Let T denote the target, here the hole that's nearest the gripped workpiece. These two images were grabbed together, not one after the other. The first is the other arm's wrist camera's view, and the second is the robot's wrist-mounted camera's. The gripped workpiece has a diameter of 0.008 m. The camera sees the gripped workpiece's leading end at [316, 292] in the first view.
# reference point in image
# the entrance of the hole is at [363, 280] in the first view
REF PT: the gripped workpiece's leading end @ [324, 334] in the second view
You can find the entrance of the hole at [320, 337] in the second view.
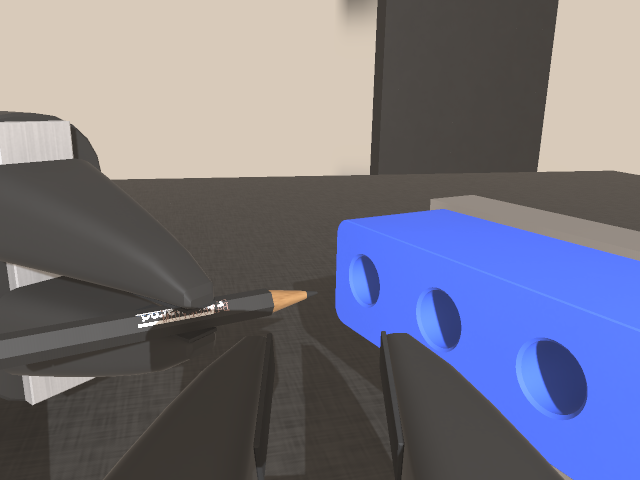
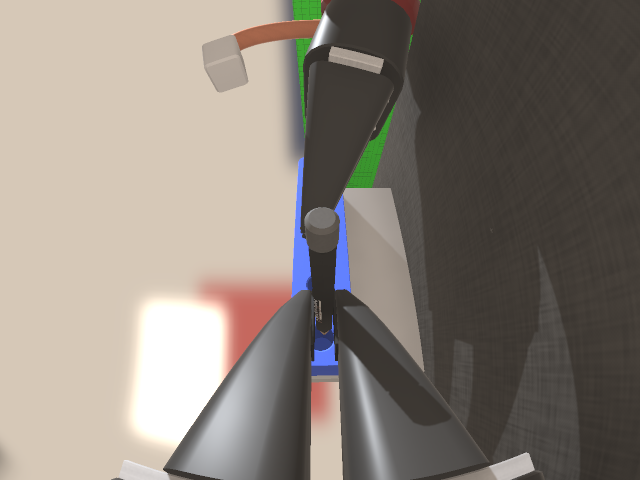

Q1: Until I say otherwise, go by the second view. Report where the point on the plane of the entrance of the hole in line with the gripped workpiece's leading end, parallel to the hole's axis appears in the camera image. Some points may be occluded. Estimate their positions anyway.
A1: [324, 341]

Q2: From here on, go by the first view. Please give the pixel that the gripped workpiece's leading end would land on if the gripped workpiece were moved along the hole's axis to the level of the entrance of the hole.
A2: [358, 284]

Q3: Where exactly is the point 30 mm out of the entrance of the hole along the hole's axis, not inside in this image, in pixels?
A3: [276, 296]

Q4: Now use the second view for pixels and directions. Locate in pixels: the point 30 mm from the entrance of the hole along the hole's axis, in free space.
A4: [319, 320]

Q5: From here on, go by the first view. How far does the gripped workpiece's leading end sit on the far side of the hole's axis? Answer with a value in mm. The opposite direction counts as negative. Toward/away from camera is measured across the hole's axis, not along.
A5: 3.2

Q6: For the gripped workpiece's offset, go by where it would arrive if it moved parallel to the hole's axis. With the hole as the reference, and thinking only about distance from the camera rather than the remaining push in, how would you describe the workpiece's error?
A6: Further from the camera than the target

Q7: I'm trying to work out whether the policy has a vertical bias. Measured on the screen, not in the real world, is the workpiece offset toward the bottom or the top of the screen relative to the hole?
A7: Bottom

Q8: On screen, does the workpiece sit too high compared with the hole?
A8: No

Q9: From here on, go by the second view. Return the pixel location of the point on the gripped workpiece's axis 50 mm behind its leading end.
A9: [323, 295]

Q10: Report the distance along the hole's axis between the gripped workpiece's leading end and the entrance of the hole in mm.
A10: 15.3 mm

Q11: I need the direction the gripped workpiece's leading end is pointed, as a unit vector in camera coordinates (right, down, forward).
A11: [0.02, 0.57, 0.82]
